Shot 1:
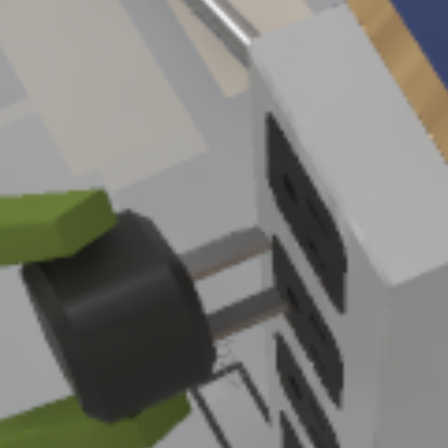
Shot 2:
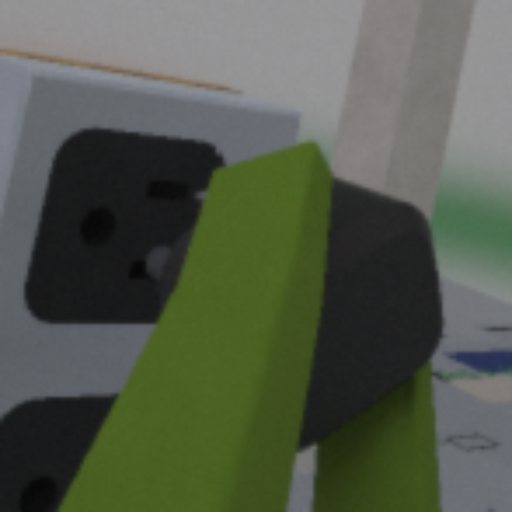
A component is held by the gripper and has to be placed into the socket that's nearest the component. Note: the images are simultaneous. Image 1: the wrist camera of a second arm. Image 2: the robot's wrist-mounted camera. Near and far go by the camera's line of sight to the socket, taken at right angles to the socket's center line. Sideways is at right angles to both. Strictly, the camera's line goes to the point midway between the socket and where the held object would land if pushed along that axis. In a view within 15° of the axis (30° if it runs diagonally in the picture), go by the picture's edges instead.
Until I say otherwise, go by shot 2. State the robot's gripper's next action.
Twist the component 28° clockwise, as seen from its rear end. Move the component 2.0 mm down in the image and 3.8 mm closer to the camera. Then slide it straight in.
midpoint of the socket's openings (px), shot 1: x=304, y=215
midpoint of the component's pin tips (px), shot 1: x=263, y=254
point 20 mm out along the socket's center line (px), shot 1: x=199, y=258
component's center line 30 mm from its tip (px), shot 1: x=100, y=322
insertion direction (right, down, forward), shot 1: [0.89, -0.40, 0.23]
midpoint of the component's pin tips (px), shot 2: x=191, y=243
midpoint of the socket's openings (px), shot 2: x=131, y=228
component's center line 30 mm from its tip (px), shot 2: x=320, y=308
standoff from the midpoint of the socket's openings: 10.0 mm
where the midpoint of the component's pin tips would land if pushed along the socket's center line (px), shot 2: x=155, y=225
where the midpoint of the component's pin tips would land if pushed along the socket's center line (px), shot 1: x=315, y=232

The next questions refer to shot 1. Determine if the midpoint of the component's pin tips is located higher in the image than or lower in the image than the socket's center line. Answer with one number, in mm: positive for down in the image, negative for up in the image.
3.4

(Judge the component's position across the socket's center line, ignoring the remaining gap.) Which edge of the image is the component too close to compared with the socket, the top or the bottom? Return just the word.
bottom
